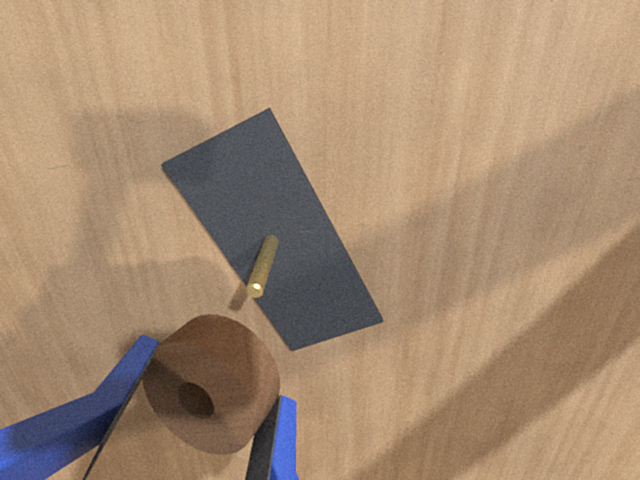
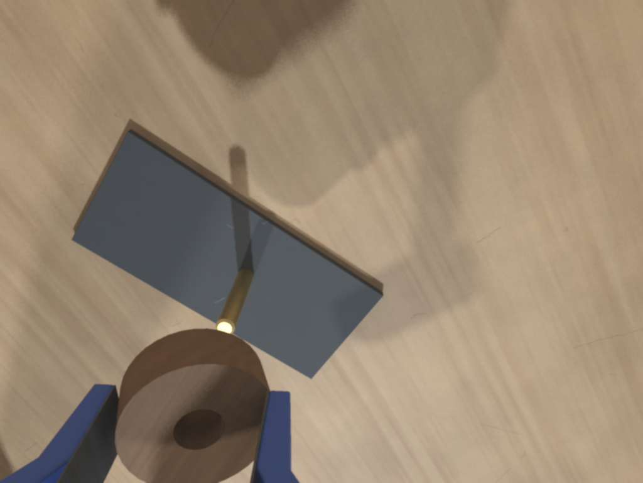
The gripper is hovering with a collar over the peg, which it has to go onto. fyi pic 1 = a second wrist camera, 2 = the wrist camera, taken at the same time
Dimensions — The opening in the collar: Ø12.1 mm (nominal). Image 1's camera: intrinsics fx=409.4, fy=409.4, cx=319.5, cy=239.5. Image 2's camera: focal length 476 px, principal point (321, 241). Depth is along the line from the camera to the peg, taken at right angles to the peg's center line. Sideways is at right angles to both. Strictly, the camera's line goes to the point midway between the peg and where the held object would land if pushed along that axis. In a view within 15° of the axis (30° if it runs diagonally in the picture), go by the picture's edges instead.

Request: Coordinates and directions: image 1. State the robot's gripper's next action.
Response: Tilt the collar's rear end 19° right and 3° away from the camera, pivoting on its leading end. Move the collar 4 mm toward the camera. Then guide it straight on.
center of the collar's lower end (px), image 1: (226, 367)
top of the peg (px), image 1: (254, 292)
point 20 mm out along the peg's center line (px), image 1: (241, 328)
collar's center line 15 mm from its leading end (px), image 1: (196, 399)
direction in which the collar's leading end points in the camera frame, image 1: [0.36, -0.33, 0.87]
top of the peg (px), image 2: (224, 328)
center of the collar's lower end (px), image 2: (195, 388)
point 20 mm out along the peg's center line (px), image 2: (209, 366)
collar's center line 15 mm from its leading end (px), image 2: (199, 428)
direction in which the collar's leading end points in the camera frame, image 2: [-0.30, -0.37, 0.88]
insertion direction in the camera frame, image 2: [0.04, -0.39, 0.92]
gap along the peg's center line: 34 mm
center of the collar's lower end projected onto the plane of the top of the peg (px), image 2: (223, 319)
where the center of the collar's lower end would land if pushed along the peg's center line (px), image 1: (250, 298)
